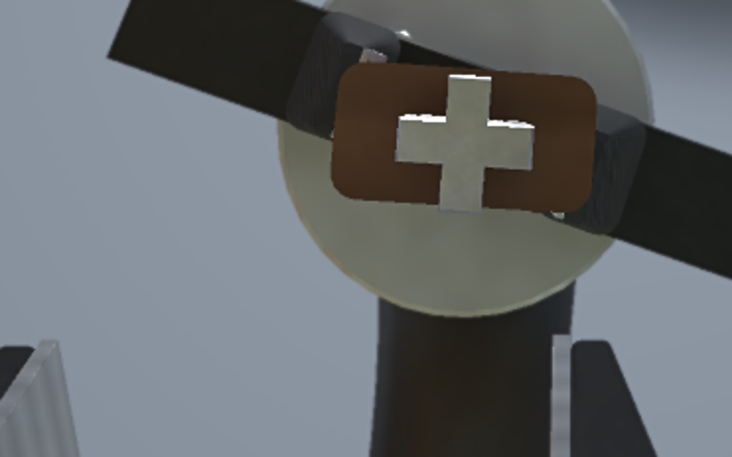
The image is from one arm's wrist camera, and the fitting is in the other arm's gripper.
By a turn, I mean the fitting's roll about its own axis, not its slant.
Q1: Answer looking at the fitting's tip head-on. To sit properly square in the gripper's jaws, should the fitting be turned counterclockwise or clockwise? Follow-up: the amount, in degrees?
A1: clockwise, 15°

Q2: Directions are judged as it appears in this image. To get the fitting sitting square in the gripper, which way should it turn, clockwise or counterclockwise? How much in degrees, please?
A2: clockwise, 15°

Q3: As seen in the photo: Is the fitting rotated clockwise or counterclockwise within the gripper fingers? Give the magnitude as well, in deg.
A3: counterclockwise, 15°

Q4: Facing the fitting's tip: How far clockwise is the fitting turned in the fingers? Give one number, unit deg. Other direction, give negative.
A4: -15

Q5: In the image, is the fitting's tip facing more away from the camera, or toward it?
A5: toward
